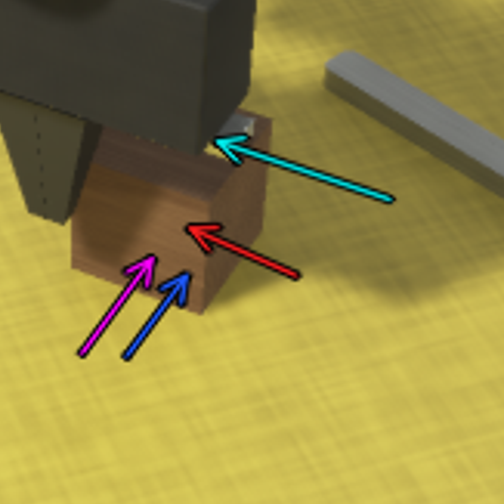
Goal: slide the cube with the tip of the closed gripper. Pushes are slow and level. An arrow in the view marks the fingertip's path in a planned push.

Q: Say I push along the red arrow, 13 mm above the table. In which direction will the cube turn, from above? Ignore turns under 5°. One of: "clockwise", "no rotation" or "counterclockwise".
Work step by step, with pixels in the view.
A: The push goes from [296, 275] to [190, 228].
In the view, it goes mostly left.
The center of mass is at [170, 194]. Projected to the push's height, it's at [169, 219].
The push's line passes through the center of mass.
Pushing left, through the center of mass, slides it with almost no turn.
Answer: no rotation
